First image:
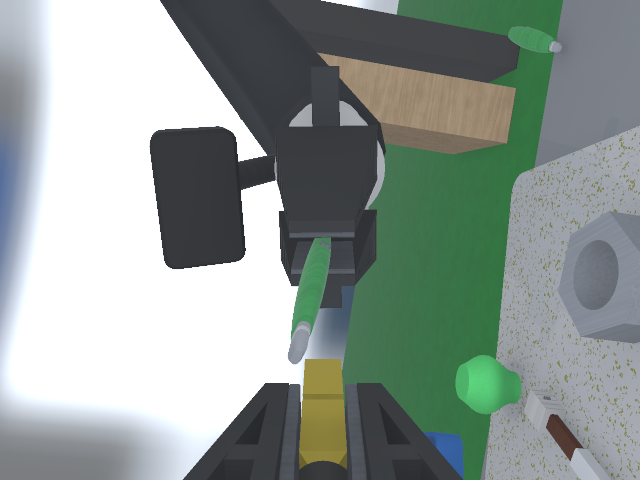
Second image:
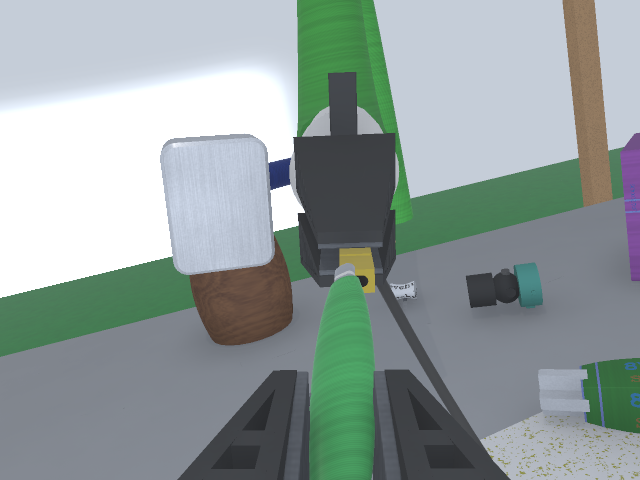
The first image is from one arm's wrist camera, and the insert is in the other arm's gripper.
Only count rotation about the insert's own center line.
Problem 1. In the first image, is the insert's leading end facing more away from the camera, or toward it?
toward
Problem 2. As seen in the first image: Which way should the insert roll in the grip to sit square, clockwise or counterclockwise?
counterclockwise
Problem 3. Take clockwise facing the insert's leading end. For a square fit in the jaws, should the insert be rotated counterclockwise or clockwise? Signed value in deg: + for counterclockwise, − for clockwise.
+26.2
